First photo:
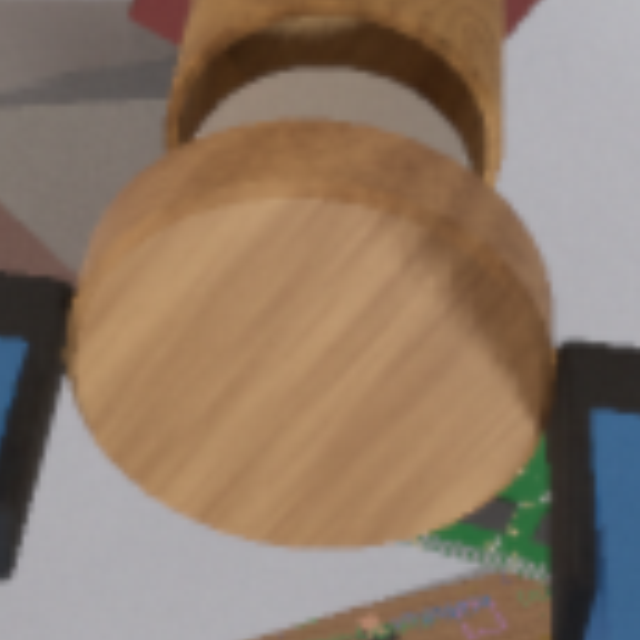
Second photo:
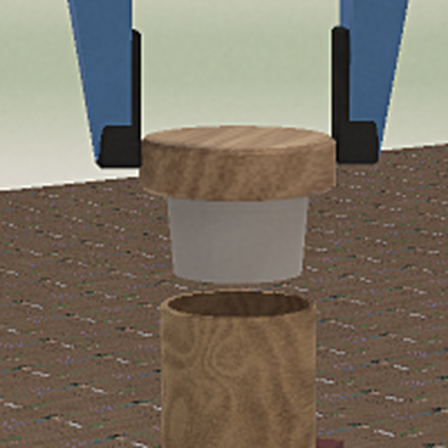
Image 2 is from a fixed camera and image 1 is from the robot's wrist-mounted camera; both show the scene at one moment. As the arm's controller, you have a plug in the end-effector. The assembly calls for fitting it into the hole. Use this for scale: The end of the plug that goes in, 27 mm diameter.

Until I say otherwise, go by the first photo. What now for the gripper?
It's lined up and straight, so slide it straight in.
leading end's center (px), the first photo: (328, 187)
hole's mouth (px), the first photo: (331, 148)
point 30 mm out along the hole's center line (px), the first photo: (305, 365)
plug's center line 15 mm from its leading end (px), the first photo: (316, 294)
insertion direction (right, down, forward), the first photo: [0.13, -0.59, 0.79]
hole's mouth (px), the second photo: (238, 303)
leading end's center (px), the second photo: (237, 272)
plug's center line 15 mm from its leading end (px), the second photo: (237, 195)
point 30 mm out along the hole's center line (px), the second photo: (238, 150)
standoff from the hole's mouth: 6.3 mm
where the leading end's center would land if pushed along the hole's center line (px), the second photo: (237, 304)
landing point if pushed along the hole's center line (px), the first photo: (333, 146)
